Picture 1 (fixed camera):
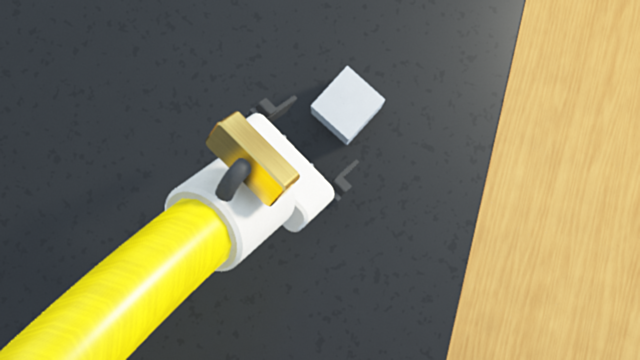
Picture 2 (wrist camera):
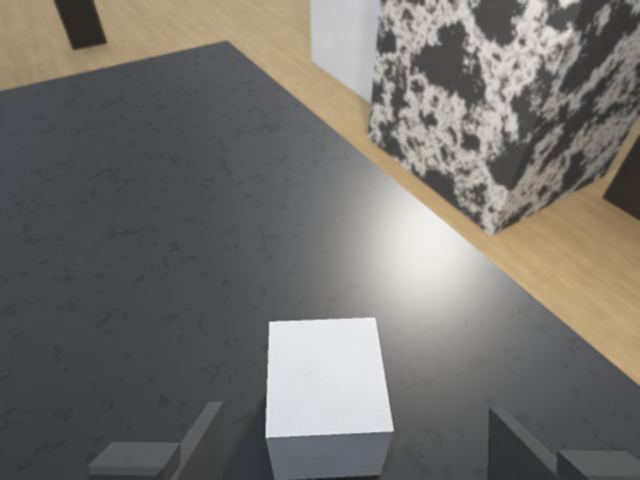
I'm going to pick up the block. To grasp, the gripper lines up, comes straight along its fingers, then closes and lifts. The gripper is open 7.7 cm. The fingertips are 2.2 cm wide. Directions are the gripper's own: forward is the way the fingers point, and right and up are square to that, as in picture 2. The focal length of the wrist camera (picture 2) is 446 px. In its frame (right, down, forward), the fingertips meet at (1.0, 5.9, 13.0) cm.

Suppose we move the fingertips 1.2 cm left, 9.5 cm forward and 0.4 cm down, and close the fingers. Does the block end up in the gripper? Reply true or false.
true
